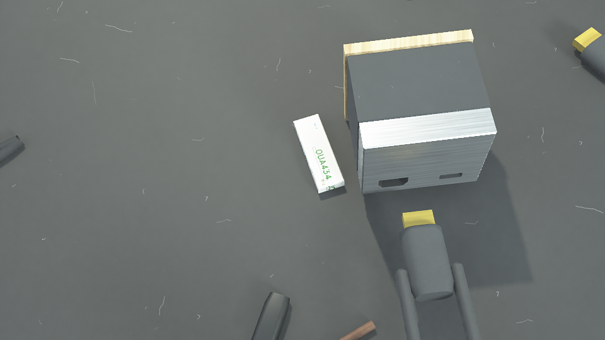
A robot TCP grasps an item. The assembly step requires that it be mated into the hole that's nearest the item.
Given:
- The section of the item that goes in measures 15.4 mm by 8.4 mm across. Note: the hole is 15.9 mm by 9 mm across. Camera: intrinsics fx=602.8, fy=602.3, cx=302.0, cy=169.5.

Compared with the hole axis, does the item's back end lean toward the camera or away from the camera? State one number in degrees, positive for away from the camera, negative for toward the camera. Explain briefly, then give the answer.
Tip at (416, 214)
30 mm back along its center line: (428, 267)
If it were straight, that would be at (427, 269)
The difference has a component of 1.2 px toward the camera
At about 0.61 px/mm, that's 1.2 / 0.61 = 2.0 mm
Its back end leans asin(2.0 / 30) = 4° that way, so its tip points away from the camera
=> -4
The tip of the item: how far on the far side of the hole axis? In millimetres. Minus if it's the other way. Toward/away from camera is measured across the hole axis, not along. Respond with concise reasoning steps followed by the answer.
Tip at (416, 214), hole at (393, 182)
Gap along the axis ≈ 19.8 mm
Pushed straight in, it lands at (409, 181)
Its miss has a component of 1.6 px away from the camera
Scale that way ≈ 0.8 px/mm
Offset = 1.6 / 0.8 = 2.0 mm
=> 2.0
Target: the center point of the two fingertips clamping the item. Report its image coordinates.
(427, 268)
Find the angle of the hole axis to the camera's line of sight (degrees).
64
